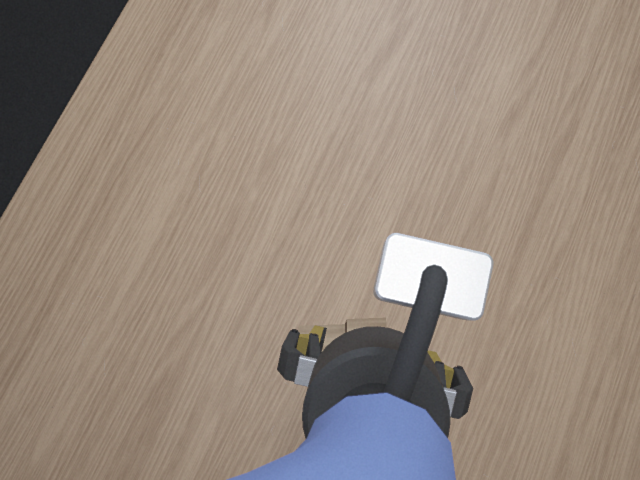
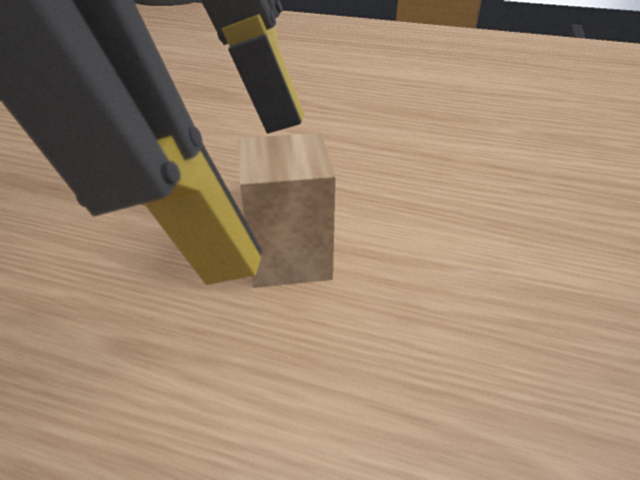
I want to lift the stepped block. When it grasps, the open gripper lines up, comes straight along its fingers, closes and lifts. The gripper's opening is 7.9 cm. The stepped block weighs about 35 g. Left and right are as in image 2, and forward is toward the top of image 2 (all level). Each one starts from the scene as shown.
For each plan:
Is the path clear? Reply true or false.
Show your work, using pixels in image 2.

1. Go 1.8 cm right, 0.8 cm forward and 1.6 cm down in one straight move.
Path of the gripper's tip: (265, 181) to (315, 204)
Height above the table: 4.1 cm to 2.5 cm
Nothing is in the way.
Answer: true

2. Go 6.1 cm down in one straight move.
Path of the gripper's tip: (265, 181) to (275, 301)
Height above the table: 4.1 cm to -2.0 cm
After 3.0 cm, a finger hits the stepped block at (272, 189).
Answer: false

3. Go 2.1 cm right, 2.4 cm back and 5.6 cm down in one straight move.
Path of the gripper's tip: (265, 181) to (324, 339)
Height above the table: 4.1 cm to -1.5 cm
After 3.4 cm, a finger hits the stepped block at (294, 205).
Answer: false
